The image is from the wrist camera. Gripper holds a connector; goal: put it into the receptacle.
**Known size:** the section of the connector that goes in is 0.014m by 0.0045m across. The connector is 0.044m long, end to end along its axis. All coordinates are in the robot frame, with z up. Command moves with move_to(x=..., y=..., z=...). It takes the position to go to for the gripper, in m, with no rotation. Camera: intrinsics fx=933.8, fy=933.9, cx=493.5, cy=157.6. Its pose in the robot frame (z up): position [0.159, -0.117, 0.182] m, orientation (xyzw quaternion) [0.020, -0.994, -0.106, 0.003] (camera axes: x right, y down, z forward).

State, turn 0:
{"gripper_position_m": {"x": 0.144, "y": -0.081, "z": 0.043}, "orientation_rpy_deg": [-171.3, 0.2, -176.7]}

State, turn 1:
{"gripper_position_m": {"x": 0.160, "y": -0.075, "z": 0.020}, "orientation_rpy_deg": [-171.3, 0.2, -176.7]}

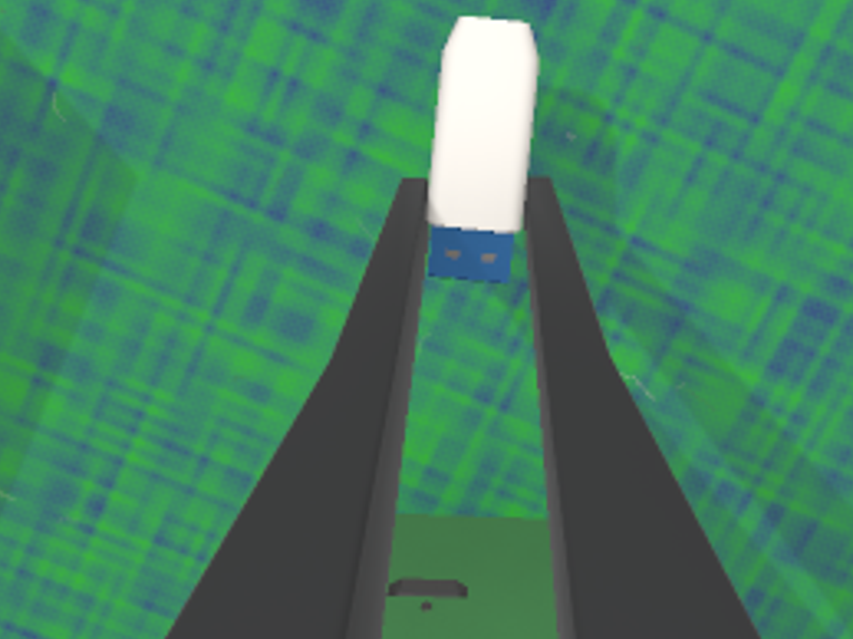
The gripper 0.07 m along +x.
move_to(x=0.230, y=-0.075, z=0.020)
